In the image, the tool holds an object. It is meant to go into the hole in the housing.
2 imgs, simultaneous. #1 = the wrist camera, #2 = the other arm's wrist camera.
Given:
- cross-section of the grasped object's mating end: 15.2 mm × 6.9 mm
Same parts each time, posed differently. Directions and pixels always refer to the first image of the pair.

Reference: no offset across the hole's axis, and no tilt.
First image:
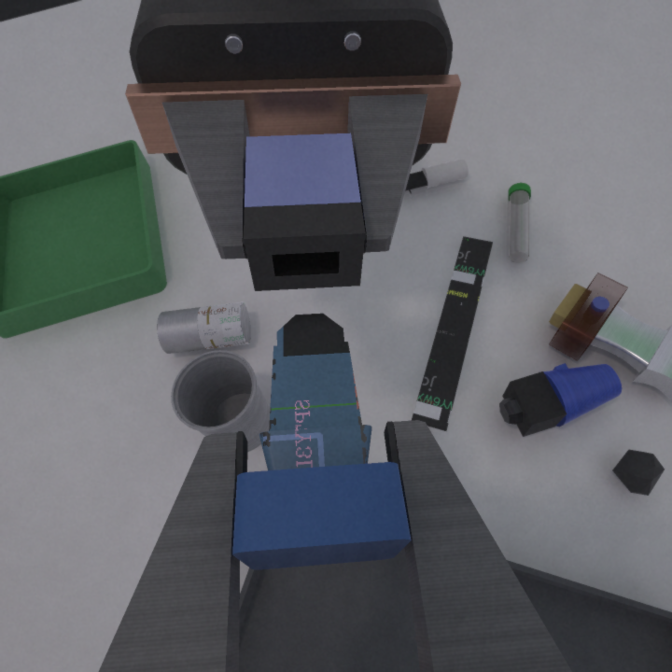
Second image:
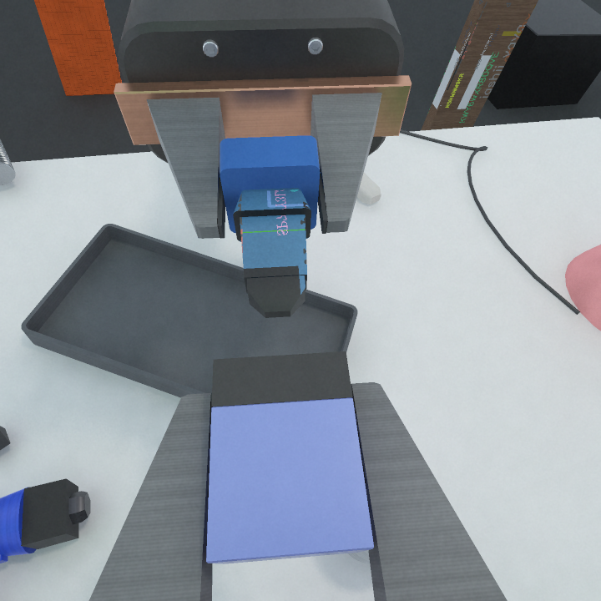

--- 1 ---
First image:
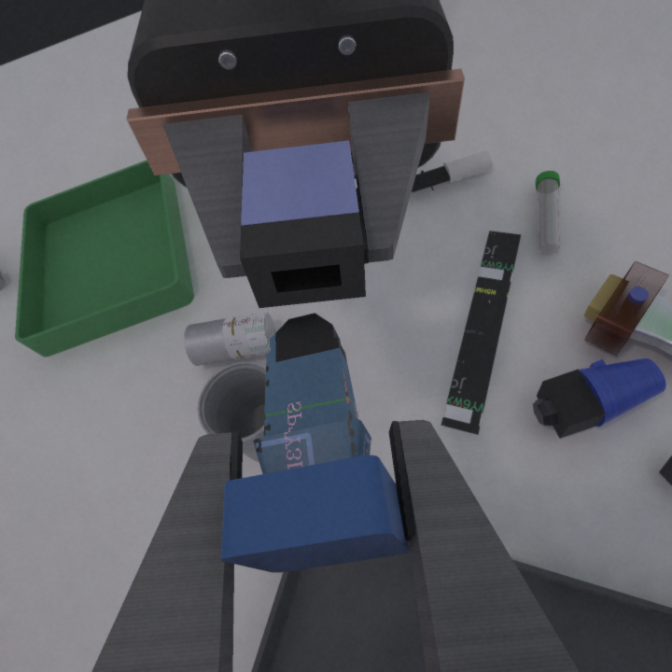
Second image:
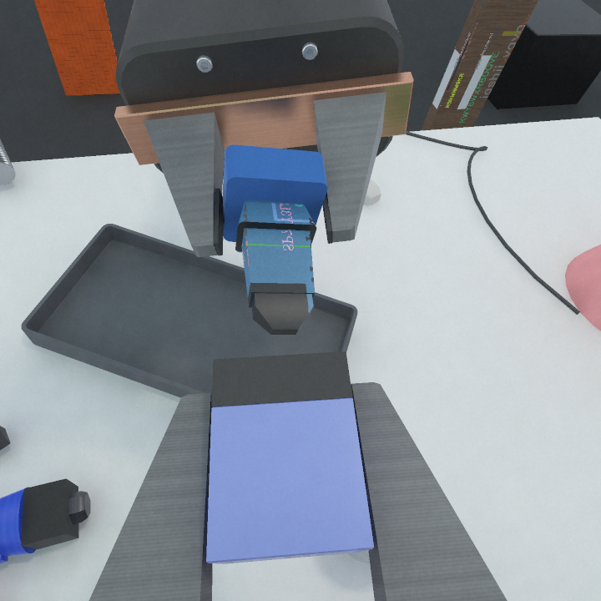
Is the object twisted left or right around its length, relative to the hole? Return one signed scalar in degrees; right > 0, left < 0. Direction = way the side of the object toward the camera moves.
-10
